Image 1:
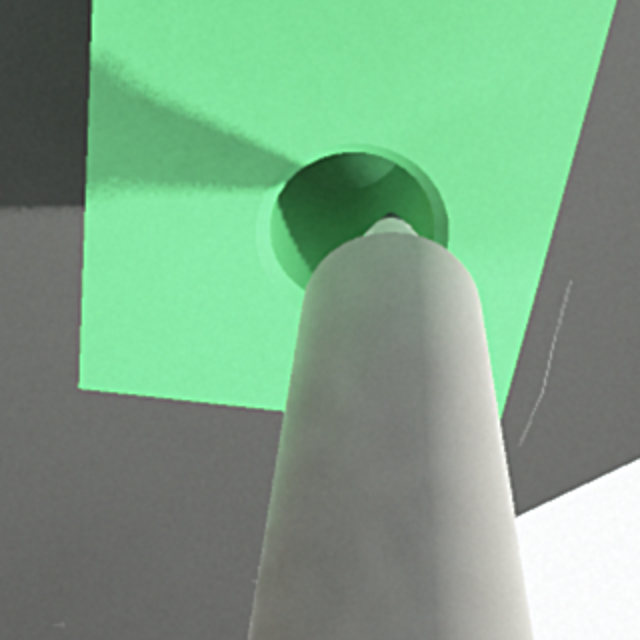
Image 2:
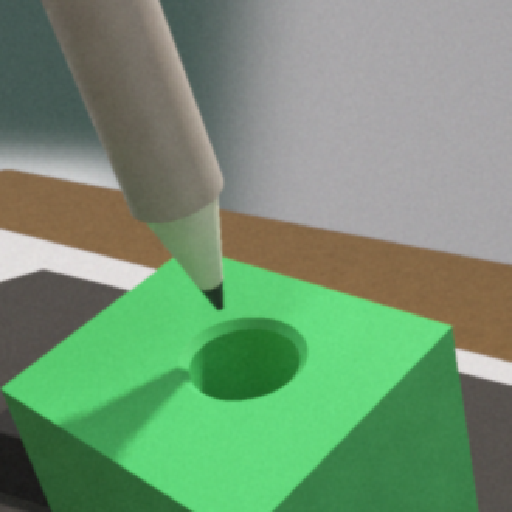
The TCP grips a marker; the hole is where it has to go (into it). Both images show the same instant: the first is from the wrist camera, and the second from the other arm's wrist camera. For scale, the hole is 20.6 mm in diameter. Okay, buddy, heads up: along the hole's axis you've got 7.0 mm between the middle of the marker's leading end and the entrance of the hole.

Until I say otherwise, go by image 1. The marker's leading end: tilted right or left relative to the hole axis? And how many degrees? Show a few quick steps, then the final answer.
Leading end at (391, 219)
50 mm back along its center line: (391, 451)
If it were straight, that would be at (435, 478)
The difference has a component of 40.6 px left
At about 12.78 px/mm, that's 40.6 / 12.78 = 3.2 mm
Its rear end leans asin(3.2 / 50) = 4° that way, so its leading end points right
Answer: right, 4°
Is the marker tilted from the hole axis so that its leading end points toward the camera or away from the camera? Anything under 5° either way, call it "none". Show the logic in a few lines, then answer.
If it were straight, the marker would be seen about 24° from end-on
It's seen about 21° from end-on
Its rear end leans 24 - 21 = 3° toward the camera, so its leading end points away from the camera
Answer: none
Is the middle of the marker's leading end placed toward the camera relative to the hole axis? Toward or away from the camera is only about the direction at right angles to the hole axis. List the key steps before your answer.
Image 1: leading end at (391, 219), hole at (353, 236)
Image 2: leading end at (220, 307), hole at (241, 356)
Let g be the gap along the axis, d the offset away from image 1's camera, and s the offset to the right in image 1
s ≈ 4.8 mm
In image 1 it looks -1.6 mm out along the axis: 0.42 g + 0.91 d - 0.04 s = -1.6
In image 2 it looks 9.6 mm out along the axis: 0.79 g - 0.33 d + 0.52 s = 9.6
Solving: g = 7.0 mm, d = -4.8 mm
Answer: yes
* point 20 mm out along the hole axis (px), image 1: (360, 314)
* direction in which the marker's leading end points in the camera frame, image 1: [0.00, -0.51, 0.86]
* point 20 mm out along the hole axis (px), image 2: (217, 267)
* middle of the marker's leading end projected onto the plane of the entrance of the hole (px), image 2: (228, 337)
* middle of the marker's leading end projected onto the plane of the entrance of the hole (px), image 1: (387, 195)
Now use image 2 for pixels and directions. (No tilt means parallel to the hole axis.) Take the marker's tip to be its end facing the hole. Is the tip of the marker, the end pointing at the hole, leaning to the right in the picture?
Yes
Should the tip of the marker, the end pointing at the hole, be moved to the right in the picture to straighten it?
No
